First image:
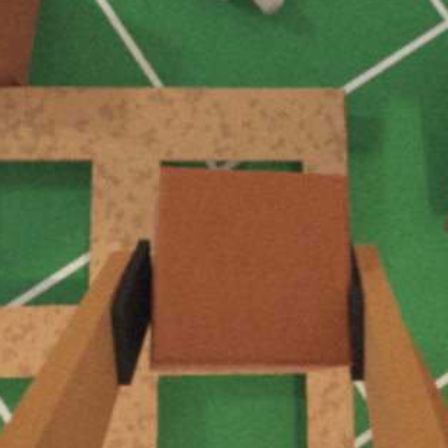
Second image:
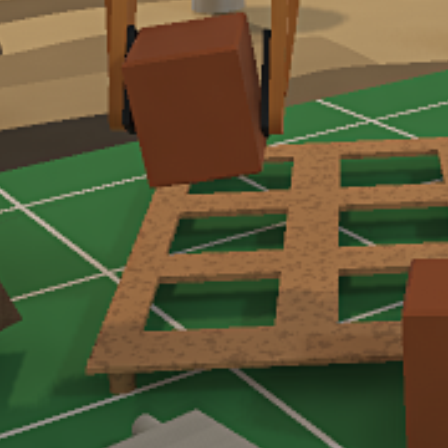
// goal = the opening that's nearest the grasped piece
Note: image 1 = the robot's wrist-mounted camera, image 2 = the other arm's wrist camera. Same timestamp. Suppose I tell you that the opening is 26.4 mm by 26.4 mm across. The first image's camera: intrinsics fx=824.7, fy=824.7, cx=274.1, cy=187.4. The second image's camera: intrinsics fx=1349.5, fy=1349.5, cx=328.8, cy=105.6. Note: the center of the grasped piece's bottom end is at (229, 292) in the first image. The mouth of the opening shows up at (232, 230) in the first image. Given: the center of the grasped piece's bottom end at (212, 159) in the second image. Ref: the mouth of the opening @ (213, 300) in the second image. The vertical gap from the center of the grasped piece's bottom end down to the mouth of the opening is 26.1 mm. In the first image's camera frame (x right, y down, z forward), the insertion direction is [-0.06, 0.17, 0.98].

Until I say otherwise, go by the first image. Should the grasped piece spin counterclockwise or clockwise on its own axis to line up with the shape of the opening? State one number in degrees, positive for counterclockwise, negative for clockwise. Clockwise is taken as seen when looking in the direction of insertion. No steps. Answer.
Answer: +1
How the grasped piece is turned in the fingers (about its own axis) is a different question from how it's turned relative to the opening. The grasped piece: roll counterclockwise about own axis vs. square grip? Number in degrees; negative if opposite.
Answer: -1
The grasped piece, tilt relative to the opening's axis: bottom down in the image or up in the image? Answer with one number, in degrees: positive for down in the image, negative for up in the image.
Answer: +5
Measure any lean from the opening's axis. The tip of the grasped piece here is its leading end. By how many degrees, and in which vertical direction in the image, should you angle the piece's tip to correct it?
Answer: 5° up
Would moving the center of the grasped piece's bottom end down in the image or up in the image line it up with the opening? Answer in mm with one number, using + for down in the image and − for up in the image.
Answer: -12.2
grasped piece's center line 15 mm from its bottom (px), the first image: (243, 278)
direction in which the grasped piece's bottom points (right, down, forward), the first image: [-0.17, 0.24, 0.96]
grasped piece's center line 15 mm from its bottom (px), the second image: (197, 92)
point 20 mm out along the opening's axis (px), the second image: (205, 208)
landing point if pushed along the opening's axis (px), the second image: (221, 275)
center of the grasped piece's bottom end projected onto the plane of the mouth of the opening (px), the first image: (229, 298)
